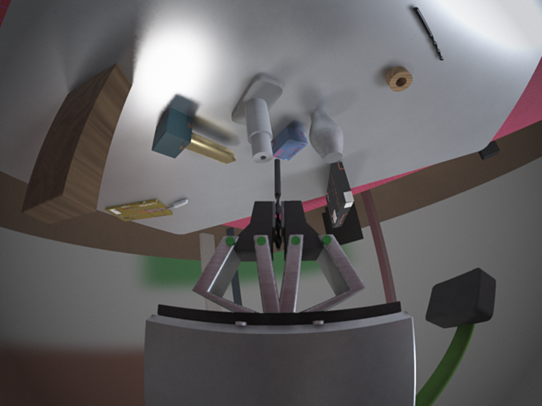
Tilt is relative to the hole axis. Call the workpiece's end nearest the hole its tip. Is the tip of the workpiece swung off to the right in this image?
Yes.
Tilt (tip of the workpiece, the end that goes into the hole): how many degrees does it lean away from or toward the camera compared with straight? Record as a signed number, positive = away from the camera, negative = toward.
9°
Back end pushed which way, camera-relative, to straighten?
Away from the camera.
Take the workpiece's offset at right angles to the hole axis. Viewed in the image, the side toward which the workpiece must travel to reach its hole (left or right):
Left
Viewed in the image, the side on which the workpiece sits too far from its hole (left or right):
Right
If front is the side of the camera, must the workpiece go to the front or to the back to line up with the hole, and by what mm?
To the front, 2.9 mm.
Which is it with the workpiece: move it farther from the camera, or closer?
Move it closer to the camera, 2.9 mm.
